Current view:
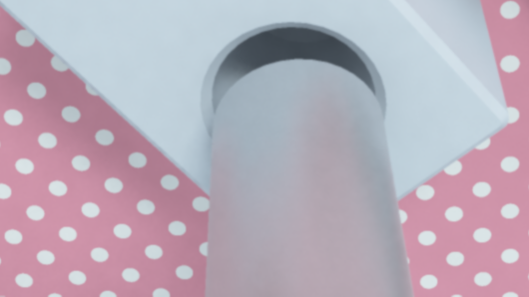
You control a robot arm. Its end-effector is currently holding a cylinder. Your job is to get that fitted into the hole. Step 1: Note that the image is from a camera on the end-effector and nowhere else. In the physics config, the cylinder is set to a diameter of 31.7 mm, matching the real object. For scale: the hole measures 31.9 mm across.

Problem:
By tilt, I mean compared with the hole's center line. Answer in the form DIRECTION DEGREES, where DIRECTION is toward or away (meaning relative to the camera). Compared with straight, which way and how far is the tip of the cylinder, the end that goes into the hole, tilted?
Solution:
toward 5
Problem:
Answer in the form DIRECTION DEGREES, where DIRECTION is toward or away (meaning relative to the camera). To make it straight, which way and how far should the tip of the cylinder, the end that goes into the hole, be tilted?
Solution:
away 5
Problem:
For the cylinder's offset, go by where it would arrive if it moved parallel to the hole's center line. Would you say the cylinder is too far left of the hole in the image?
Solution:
No
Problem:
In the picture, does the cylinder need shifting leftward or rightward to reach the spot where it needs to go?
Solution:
It needs shifting leftward.
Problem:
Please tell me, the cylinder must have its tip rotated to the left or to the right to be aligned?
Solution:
To the right.
